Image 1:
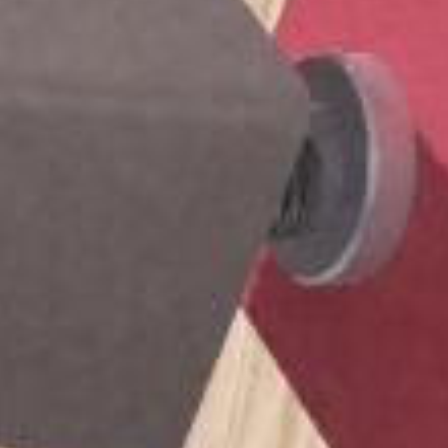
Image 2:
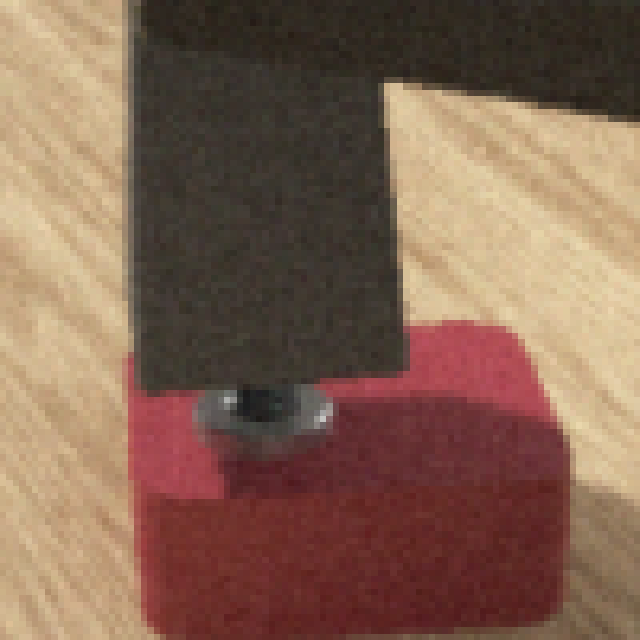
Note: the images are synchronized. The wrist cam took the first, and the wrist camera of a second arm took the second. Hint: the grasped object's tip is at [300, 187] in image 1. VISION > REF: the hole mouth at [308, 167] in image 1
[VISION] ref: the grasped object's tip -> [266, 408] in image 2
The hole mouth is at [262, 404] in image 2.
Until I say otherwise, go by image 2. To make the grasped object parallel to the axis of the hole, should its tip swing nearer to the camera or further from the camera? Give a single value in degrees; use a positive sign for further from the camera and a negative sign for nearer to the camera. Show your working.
If it were straight, the grasped object would be seen about 63° from end-on
It's seen about 64° from end-on
Its tail end leans 64 - 63 = 1° further from the camera, so its tip points nearer to the camera
Answer: +1
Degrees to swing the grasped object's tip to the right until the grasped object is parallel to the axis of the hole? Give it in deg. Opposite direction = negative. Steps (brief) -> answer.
Tip at [266, 408]
30 mm back along its center line: [255, 180]
If it were straight, that would be at [263, 181]
The difference has a component of 8.0 px to the left
At about 8.46 px/mm, that's 8.0 / 8.46 = 0.9 mm
Its tail end leans asin(0.9 / 30) = 2° that way, so its tip points to the right
Answer: -2
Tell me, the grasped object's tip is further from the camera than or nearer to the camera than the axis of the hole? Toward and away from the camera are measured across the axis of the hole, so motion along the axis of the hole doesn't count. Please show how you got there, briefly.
Image 2: tip at [266, 408], hole at [262, 404]
Image 1: tip at [300, 187], hole at [308, 167]
Let g be the gap along the axis, d the offset away from image 2's camera, and s the offset to the right in image 2
s ≈ 0.5 mm
In image 2 it looks -0.5 mm out along the axis: 0.9 g + 0.45 d = -0.5
In image 1 it looks 1.5 mm across the axis (down is positive): -0.8 d + 0.59 s = 1.5
Solving: g = 0.2 mm, d = -1.5 mm
Answer: Nearer
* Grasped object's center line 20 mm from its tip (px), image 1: [40, 166]
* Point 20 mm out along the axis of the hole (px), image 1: [49, 152]
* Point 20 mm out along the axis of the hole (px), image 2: [260, 256]
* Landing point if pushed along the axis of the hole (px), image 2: [266, 410]
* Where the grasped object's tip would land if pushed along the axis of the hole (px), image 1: [303, 187]
